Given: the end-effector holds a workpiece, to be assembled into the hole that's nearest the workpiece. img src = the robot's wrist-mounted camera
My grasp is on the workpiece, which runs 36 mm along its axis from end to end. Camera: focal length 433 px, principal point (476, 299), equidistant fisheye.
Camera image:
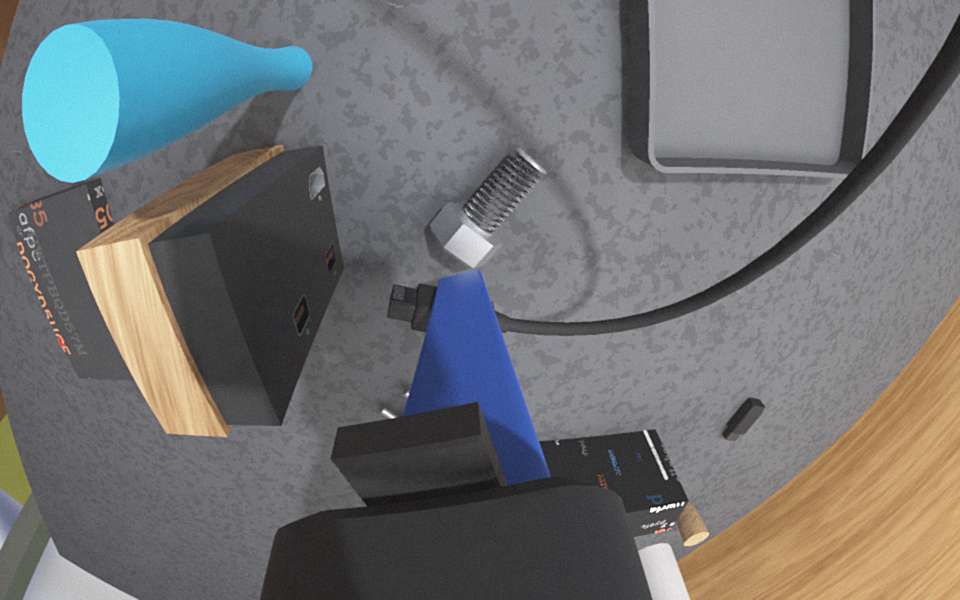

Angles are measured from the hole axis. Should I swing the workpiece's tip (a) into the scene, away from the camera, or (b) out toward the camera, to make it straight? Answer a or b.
a
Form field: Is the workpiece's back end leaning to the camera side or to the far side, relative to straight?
The back end leans 11.2° to the far side.
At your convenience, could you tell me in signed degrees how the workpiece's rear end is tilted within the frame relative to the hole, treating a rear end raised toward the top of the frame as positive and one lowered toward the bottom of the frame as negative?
-16.0°
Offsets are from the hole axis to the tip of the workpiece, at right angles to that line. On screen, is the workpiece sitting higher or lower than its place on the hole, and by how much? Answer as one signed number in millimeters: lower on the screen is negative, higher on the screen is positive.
+2.6 mm
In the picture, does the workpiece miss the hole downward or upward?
It misses upward in the picture.
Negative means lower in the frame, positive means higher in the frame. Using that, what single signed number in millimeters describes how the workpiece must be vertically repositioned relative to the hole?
-2.6 mm
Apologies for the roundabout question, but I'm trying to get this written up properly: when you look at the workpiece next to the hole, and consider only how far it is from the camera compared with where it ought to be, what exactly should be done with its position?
Move it closer to the camera
